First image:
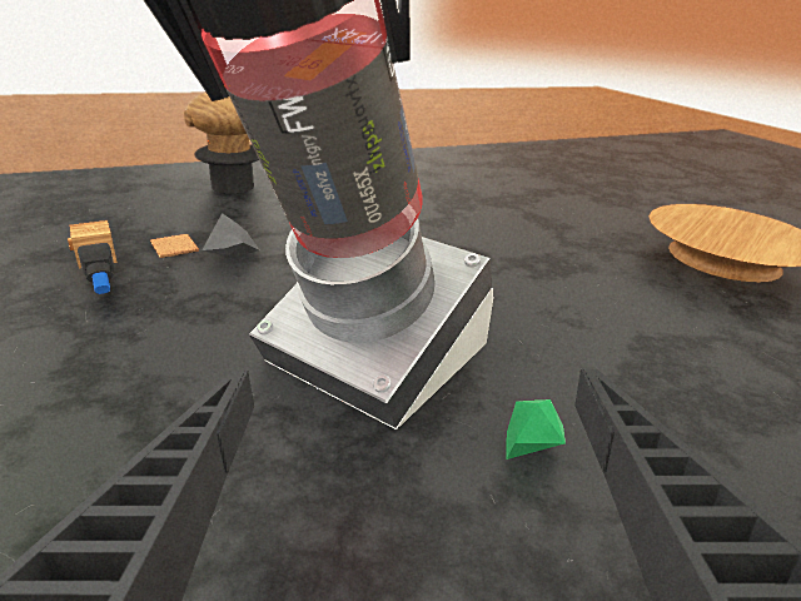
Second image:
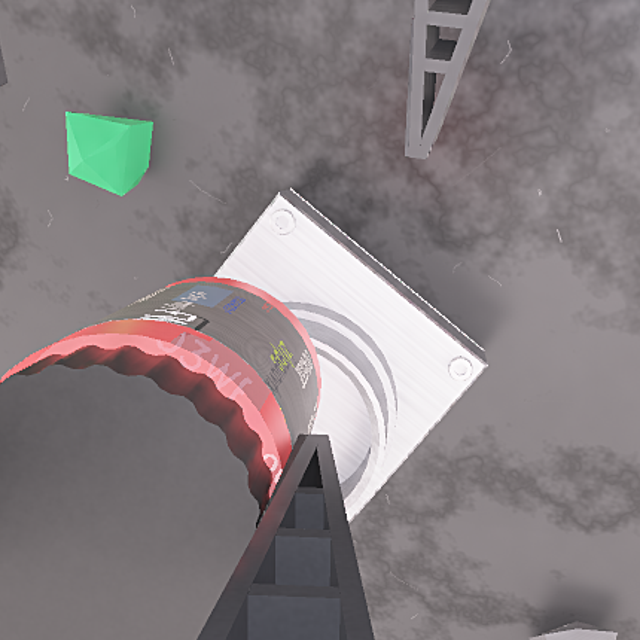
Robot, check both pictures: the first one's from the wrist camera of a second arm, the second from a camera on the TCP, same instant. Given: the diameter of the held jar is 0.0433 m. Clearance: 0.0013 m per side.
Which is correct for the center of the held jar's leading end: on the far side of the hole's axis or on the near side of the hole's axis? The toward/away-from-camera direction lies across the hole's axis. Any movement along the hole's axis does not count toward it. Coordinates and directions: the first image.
near side
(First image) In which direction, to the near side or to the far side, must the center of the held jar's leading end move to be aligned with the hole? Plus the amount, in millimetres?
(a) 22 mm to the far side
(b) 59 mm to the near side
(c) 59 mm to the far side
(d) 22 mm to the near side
a
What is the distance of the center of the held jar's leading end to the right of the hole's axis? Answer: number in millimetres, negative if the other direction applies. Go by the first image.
4
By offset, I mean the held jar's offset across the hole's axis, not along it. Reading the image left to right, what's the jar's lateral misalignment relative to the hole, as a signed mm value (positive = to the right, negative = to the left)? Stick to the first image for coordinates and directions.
+4 mm
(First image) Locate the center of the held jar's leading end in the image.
[358, 214]
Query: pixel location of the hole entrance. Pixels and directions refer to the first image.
[351, 234]
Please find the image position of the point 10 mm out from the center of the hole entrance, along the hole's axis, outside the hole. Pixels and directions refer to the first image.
[345, 214]
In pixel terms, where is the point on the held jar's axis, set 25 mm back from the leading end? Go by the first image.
[336, 150]
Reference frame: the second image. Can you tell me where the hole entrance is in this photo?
[276, 438]
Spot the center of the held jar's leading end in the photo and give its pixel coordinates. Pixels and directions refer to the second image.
[218, 379]
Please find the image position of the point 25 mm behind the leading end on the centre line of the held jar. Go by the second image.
[191, 410]
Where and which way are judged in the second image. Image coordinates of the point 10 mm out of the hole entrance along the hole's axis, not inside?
[269, 451]
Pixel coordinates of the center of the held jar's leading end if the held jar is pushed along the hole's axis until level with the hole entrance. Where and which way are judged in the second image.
[241, 354]
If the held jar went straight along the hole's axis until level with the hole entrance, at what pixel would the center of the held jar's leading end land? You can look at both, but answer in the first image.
[374, 267]
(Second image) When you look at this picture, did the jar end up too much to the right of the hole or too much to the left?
left
